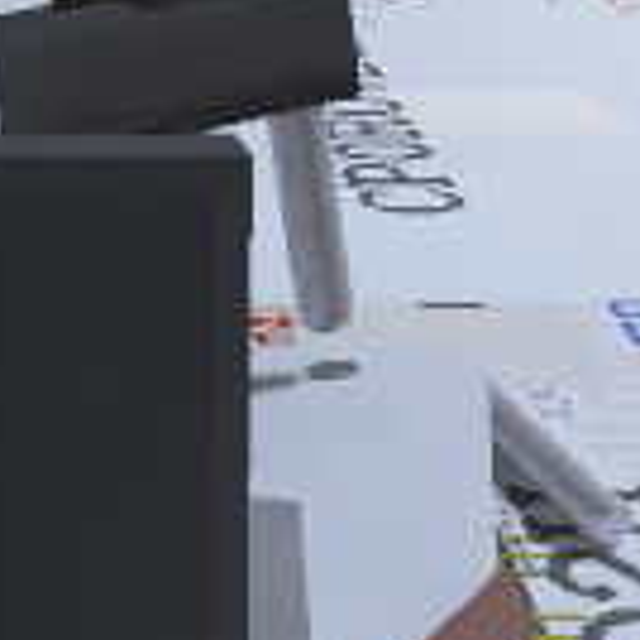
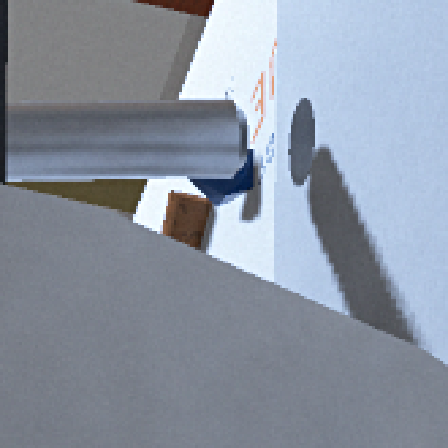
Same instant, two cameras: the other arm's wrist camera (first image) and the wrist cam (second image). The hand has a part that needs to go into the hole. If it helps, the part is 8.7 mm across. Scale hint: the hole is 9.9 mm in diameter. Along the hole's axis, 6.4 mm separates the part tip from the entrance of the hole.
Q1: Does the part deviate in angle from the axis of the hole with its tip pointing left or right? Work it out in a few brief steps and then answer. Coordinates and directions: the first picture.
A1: Tip at (328, 327)
20 mm back along its center line: (308, 194)
If it were straight, that would be at (318, 194)
The difference has a component of 10.4 px left
At about 6.84 px/mm, that's 10.4 / 6.84 = 1.5 mm
Its tail end leans asin(1.5 / 20) = 4° that way, so its tip points right
Answer: Right
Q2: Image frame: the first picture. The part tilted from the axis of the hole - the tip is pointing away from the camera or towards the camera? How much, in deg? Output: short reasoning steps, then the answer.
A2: If it were straight, the part would be seen about 74° from end-on
It's seen about 78° from end-on
Its tail end leans 78 - 74 = 4° away from the camera, so its tip points towards the camera
Answer: Towards, 4°
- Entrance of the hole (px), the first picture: (328, 370)
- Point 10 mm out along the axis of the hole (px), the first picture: (323, 305)
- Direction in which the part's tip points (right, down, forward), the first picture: [0.18, 0.93, 0.33]
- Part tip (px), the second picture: (241, 137)
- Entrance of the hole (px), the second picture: (301, 142)
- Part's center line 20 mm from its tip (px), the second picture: (61, 141)
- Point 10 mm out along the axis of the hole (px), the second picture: (210, 135)
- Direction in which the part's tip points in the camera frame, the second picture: [1.00, -0.02, 0.03]
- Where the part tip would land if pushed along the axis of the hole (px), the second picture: (299, 142)
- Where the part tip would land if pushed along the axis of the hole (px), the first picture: (332, 368)
